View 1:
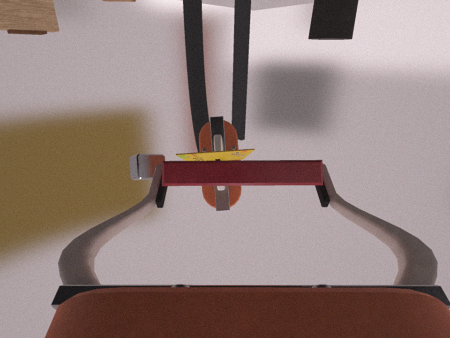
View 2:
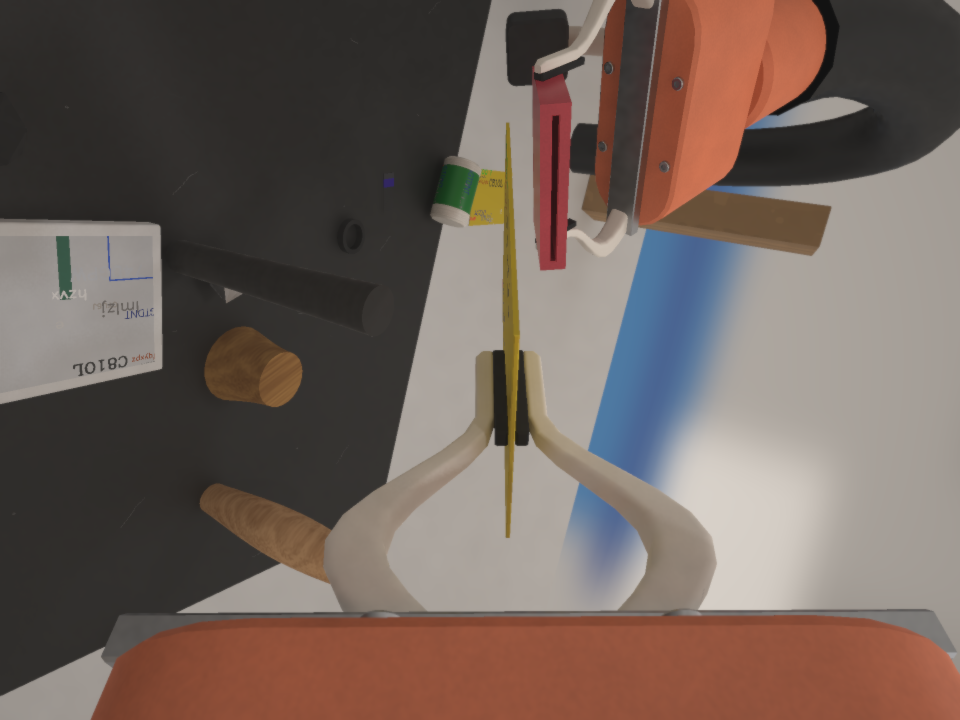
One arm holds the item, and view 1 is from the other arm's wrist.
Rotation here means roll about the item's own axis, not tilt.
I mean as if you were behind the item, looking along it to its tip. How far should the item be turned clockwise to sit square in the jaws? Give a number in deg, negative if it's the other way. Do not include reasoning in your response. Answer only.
0
